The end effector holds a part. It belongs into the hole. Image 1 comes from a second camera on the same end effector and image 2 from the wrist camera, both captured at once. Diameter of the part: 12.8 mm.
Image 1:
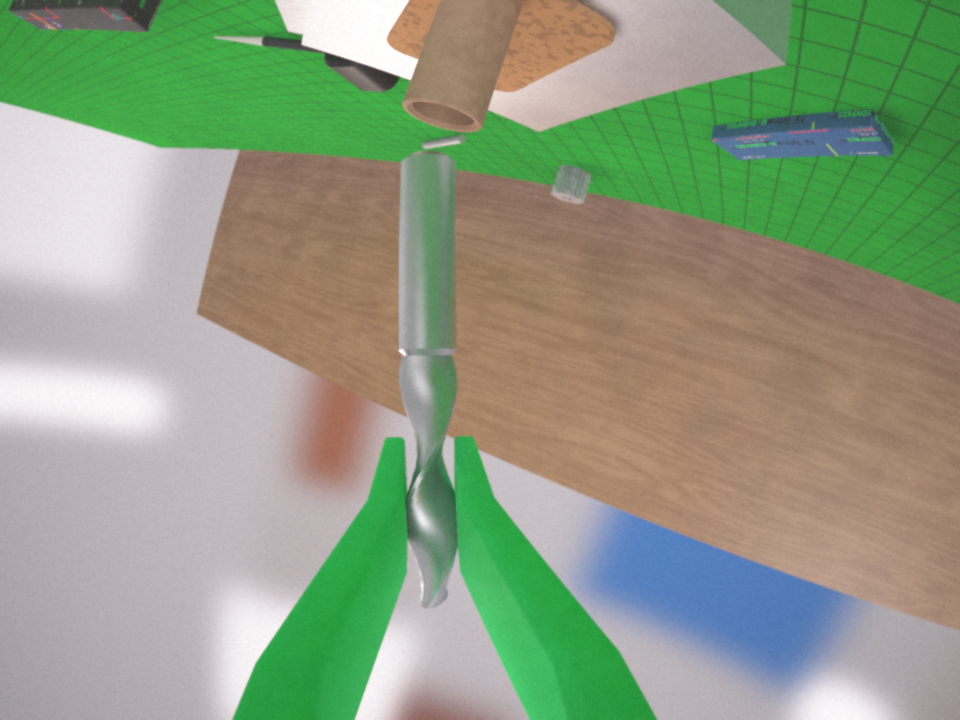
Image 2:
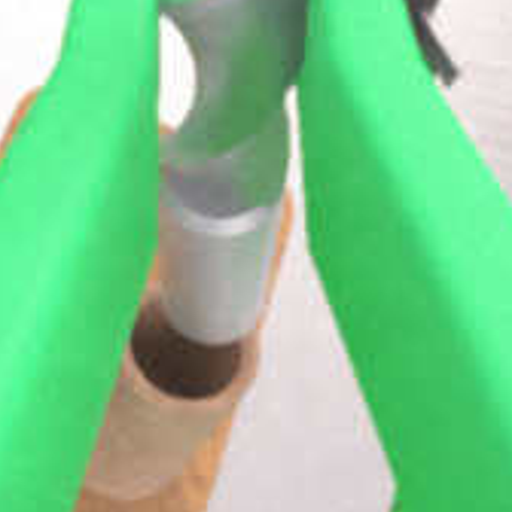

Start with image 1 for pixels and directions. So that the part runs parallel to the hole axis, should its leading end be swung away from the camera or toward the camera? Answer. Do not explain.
Toward

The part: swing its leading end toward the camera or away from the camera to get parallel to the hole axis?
Toward

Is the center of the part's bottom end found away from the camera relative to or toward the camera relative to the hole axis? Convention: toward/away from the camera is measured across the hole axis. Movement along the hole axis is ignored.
Away

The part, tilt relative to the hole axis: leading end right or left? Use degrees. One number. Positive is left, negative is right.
15

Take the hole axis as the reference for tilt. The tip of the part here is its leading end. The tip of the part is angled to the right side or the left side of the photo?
It is angled to the left side.

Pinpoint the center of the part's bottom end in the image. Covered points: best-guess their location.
(428, 159)

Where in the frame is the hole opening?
(441, 116)

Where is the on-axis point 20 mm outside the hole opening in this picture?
(416, 195)

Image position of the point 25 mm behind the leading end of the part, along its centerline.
(427, 261)

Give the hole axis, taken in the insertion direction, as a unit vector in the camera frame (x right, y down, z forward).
[0.28, -0.95, -0.12]

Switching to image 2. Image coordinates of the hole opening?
(188, 343)

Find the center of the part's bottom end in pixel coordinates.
(213, 296)

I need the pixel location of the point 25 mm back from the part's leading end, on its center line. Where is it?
(217, 235)

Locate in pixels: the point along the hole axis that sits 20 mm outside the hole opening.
(235, 275)

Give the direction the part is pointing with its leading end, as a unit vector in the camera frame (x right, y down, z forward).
[0.00, 0.45, 0.89]

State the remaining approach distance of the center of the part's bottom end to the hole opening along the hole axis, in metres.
0.0107 m

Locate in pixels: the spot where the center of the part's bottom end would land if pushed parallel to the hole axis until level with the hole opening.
(188, 331)

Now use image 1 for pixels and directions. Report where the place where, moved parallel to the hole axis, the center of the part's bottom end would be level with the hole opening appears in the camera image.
(441, 118)

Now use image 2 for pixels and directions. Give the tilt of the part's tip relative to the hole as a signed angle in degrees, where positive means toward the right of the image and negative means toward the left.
+16°
